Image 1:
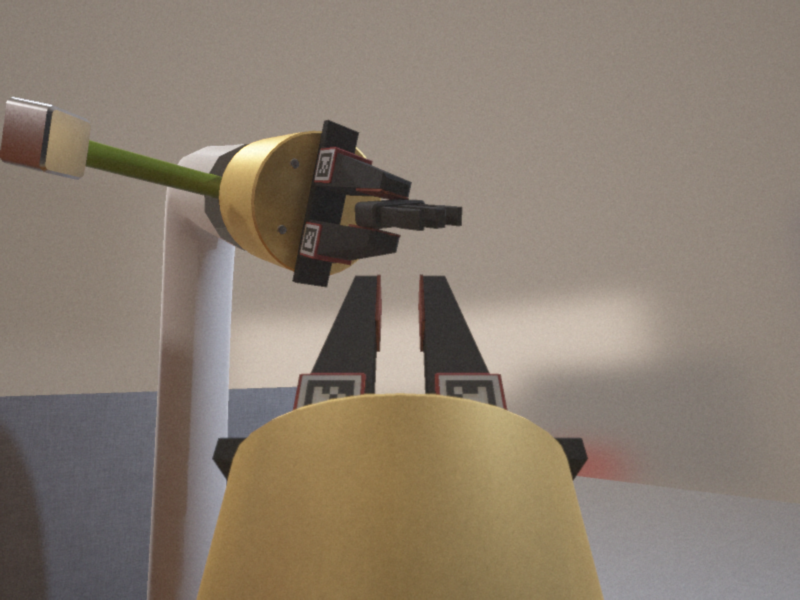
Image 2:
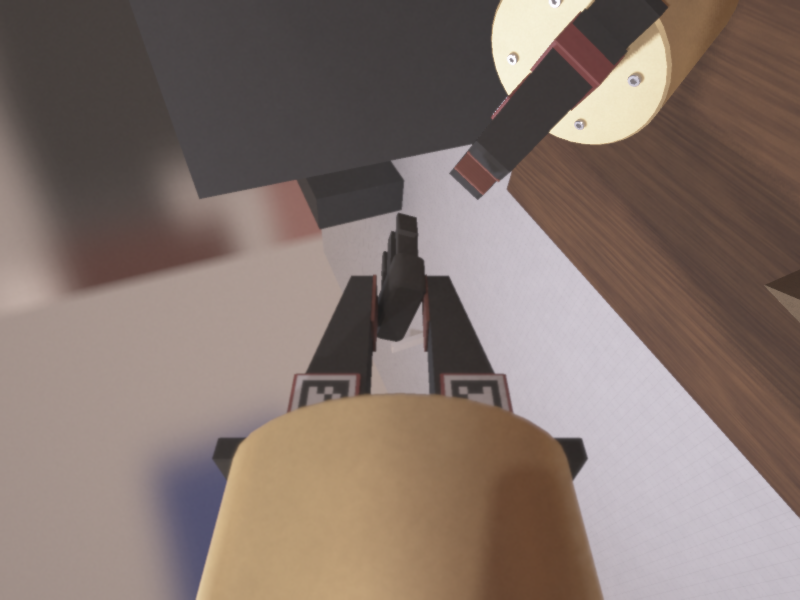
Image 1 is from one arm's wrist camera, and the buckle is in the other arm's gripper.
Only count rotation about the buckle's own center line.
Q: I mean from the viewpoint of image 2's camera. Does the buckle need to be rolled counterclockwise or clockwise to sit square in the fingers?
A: counterclockwise
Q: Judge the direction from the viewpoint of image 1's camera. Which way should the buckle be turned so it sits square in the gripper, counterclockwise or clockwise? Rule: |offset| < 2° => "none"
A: clockwise
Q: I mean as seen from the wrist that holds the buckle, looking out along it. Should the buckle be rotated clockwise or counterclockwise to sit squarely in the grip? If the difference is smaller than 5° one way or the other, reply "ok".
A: counterclockwise
